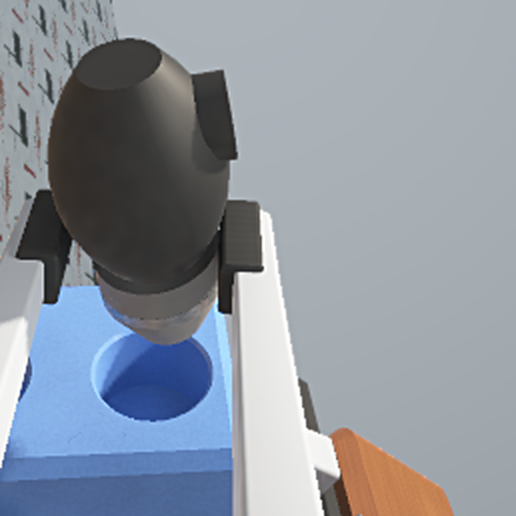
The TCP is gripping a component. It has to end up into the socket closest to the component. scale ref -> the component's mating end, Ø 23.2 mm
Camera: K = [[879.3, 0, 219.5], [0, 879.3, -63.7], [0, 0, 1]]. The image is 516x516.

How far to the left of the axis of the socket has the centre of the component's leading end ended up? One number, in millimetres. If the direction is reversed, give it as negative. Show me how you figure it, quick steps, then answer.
Tip at x=170, y=313, socket at x=152, y=370
Gap along the axis ≈ 20.1 mm
Pushed straight in, it lands at x=165, y=396
Its miss has a component of 14.4 px right
Scale that way ≈ 4.98 px/mm
Offset = 14.4 / 4.98 = 2.9 mm
=> -2.9

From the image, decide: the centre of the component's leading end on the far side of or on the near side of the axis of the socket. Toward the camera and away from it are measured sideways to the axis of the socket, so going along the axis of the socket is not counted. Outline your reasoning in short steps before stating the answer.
Tip at x=170, y=313, socket at x=152, y=370
Gap along the axis ≈ 20.1 mm
Pushed straight in, it lands at x=165, y=396
Its miss has a component of 25.5 px to the near side
Scale that way ≈ 3.98 px/mm
Offset = 25.5 / 3.98 = 6.4 mm
=> Near side

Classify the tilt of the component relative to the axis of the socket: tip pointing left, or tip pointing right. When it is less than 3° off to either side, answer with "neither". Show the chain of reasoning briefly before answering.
Tip at x=170, y=313
50 mm back along its center line: x=127, y=103
If it were straight, that would be at x=183, y=78
The difference has a component of 54.3 px left
At about 5.95 px/mm, that's 54.3 / 5.95 = 9.1 mm
Its rear end leans asin(9.1 / 50) = 10° that way, so its tip points right
=> Right

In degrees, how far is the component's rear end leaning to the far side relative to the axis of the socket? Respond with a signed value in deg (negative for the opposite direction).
-8
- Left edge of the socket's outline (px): x=94, y=368
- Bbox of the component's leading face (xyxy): [134, 284, 205, 344]
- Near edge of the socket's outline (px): x=149, y=418
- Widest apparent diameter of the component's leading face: 73 px
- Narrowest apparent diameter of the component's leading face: 58 px
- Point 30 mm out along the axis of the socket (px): x=158, y=247
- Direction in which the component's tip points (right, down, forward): [0.12, 0.88, 0.45]
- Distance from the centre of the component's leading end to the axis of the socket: 7.0 mm
